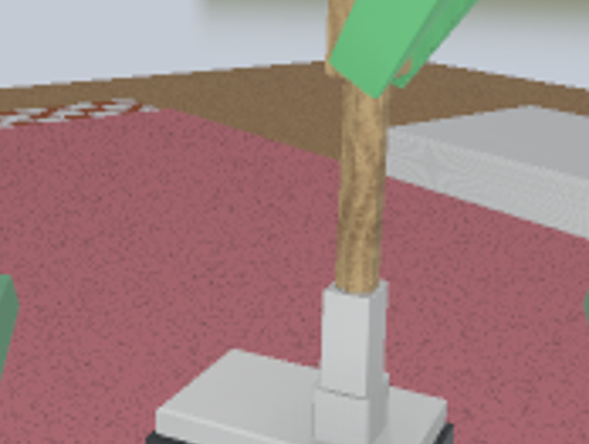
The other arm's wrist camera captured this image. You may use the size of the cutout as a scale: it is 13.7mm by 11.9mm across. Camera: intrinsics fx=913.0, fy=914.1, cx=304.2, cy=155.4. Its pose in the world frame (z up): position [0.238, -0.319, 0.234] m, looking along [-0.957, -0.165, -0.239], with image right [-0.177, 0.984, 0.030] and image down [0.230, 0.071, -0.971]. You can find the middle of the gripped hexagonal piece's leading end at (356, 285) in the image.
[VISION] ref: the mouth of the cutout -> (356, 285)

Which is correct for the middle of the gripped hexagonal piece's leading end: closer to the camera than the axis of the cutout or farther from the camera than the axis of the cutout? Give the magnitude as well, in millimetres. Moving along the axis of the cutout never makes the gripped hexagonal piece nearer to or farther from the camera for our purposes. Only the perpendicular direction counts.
Can't tell exactly from this view: somewhere between 9.0 mm closer and 3.0 mm farther. I'd look again from closer, or from another side.
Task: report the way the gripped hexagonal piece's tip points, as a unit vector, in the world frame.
[0.00, -0.01, -1.00]
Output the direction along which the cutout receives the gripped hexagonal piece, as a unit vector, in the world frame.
[0.00, 0.00, -1.00]
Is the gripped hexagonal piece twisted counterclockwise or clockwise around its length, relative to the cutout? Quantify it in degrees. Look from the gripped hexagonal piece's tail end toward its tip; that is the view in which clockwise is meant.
Can't tell exactly from this view: probably between 30° clockwise and 6° counterclockwise. I'd look again from closer, or from another side.
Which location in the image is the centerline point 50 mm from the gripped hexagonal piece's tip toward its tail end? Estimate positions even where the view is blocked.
(366, 116)
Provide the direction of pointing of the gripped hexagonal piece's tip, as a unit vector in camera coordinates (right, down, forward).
[-0.04, 0.97, 0.24]
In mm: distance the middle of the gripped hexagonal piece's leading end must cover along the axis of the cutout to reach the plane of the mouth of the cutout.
0.2 mm
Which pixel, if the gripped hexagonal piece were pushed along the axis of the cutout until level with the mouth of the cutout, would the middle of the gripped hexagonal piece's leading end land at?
(356, 286)
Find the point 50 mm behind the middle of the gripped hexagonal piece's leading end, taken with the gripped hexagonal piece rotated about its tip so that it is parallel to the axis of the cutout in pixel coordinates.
(364, 116)
